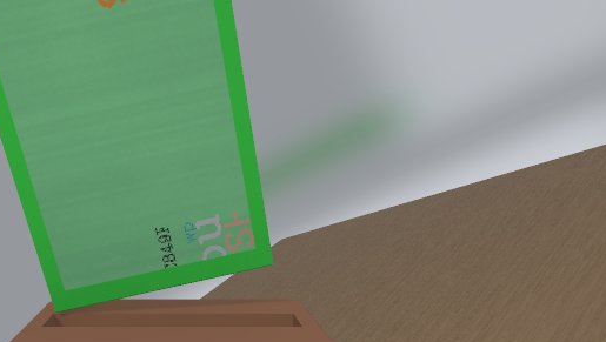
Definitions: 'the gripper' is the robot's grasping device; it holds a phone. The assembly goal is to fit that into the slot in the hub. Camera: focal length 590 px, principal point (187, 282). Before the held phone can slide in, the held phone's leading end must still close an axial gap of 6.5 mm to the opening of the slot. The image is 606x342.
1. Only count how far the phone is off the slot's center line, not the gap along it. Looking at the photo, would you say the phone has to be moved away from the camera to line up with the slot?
No

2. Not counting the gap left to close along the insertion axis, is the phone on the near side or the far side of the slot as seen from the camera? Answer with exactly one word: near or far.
far

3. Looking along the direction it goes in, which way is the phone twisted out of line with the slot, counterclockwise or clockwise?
It's twisted 4° counterclockwise out of line.

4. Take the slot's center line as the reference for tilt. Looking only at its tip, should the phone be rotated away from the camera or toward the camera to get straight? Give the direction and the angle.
Toward the camera, 10°

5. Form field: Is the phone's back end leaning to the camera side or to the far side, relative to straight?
The back end leans 10° to the camera side.

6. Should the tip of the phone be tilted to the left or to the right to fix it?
The tip should be tilted to the left.

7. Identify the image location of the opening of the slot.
(172, 319)

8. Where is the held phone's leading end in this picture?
(164, 283)

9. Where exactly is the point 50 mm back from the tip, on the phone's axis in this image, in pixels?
(113, 67)

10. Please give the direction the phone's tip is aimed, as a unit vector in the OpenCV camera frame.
[0.20, 0.91, 0.36]

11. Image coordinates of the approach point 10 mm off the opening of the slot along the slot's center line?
(172, 276)

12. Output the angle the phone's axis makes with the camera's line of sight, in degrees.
69 deg

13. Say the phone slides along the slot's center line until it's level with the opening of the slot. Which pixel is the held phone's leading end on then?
(164, 310)
